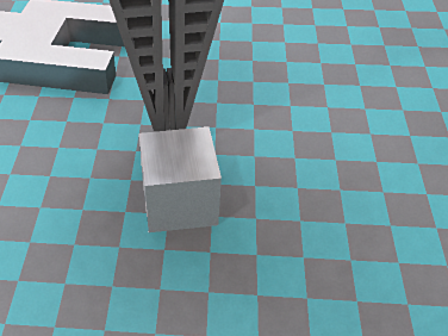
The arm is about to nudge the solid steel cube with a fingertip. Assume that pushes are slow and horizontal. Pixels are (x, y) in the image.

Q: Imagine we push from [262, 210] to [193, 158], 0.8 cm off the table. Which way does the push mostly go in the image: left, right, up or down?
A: left

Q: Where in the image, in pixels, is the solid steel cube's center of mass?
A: [178, 179]

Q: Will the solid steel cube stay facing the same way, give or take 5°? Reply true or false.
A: false
